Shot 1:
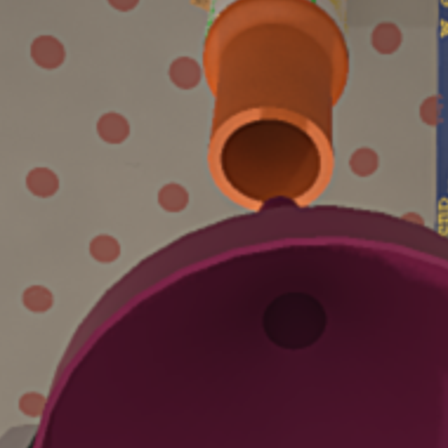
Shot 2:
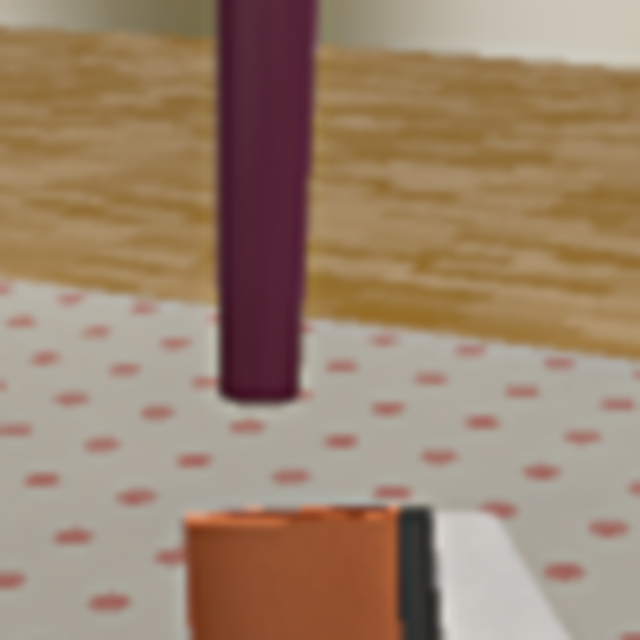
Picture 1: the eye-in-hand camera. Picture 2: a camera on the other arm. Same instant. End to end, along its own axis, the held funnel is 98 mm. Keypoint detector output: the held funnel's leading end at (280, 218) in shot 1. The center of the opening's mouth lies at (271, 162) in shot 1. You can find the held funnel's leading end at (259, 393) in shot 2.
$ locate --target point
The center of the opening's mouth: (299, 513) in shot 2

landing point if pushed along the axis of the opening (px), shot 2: (264, 513)
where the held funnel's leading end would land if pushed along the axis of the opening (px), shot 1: (282, 180)
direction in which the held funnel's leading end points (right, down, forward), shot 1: [-0.15, -0.45, 0.88]
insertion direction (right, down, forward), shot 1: [-0.06, -0.71, 0.71]

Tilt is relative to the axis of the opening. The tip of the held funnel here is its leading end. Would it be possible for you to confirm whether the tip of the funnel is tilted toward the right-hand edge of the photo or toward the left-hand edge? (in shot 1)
It is tilted toward the left-hand edge.

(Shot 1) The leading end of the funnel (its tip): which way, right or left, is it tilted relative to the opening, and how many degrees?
Left, 3°

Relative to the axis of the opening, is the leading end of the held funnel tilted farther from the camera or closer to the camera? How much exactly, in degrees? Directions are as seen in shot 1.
farther, 18°

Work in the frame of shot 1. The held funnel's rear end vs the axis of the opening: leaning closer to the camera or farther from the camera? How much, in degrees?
closer, 18°
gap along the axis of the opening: 13 mm

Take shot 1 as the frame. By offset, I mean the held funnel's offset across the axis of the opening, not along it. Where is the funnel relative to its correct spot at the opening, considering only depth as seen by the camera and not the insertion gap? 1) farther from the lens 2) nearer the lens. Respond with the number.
1

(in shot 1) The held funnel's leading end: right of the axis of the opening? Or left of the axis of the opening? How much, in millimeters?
right, 2 mm
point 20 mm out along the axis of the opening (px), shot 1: (267, 221)
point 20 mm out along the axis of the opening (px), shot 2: (290, 331)
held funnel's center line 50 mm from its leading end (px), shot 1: (295, 323)
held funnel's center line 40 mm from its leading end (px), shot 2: (266, 36)

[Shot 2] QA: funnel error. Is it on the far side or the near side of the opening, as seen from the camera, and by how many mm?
Far side, 3 mm

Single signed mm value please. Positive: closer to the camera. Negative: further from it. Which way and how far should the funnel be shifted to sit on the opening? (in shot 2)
3
